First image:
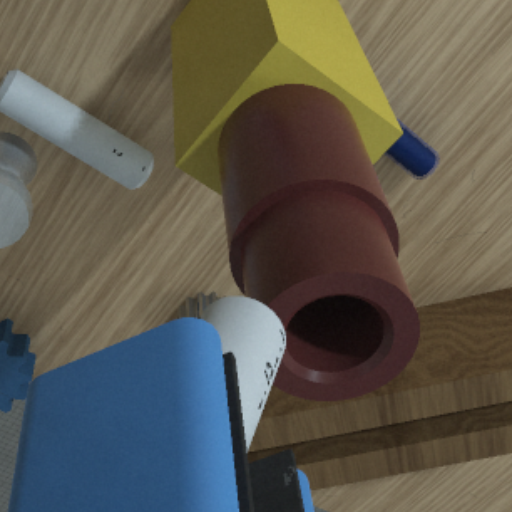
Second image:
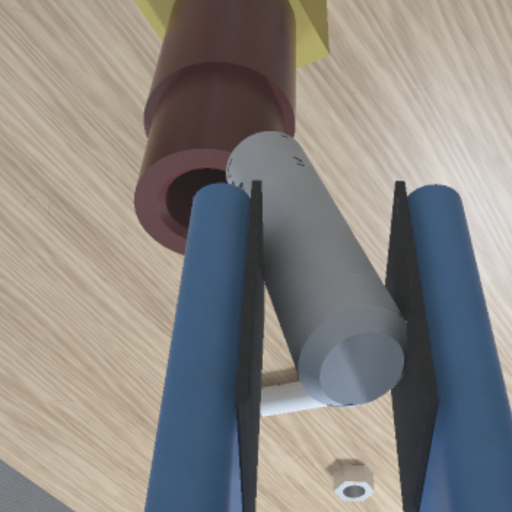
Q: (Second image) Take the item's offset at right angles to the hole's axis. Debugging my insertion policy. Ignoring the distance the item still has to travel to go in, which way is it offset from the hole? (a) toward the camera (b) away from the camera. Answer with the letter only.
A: a

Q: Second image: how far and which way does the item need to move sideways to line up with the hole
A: 9 mm left

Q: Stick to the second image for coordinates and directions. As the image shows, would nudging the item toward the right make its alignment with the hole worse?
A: Yes

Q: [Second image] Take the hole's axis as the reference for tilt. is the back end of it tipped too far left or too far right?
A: right

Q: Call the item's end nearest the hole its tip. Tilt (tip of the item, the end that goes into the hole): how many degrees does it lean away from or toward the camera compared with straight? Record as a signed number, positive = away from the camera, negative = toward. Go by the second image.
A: 15°

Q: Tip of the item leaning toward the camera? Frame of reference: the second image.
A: No
